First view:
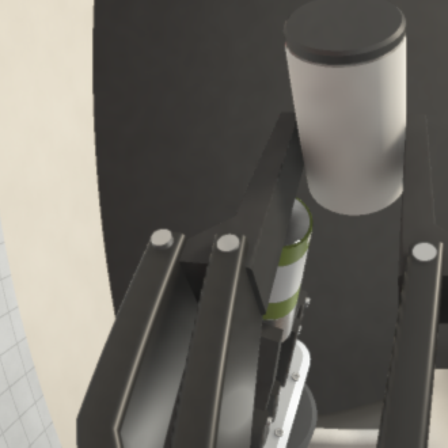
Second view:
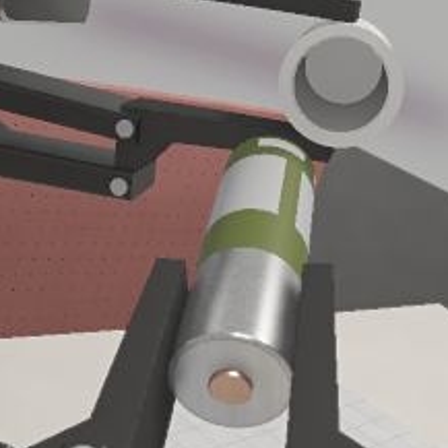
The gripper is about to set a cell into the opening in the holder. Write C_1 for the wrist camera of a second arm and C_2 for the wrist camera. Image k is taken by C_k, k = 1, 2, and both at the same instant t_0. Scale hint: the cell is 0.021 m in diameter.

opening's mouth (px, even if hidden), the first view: (357, 177)
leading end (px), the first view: (277, 218)
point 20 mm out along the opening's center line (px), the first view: (361, 221)
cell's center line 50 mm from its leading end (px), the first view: (267, 299)
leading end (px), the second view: (270, 176)
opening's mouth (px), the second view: (340, 86)
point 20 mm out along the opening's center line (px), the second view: (339, 98)
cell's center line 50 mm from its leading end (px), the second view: (244, 309)
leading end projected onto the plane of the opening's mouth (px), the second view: (272, 171)
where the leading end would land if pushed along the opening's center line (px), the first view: (274, 206)

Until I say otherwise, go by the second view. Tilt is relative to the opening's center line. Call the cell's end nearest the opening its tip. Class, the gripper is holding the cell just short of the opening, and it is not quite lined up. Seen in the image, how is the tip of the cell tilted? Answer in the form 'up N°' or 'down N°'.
up 15.3°

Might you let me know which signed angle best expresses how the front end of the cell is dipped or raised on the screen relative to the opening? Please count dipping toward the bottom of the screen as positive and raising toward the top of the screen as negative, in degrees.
-15.3°

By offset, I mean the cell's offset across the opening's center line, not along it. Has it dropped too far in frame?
Yes

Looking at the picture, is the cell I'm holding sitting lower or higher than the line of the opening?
lower

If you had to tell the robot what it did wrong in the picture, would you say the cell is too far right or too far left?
I'd say it's too far left.

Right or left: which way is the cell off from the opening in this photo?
It's off to the left.

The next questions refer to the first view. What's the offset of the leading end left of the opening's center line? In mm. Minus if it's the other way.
25.0

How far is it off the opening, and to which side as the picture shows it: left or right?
25.0 mm to the left
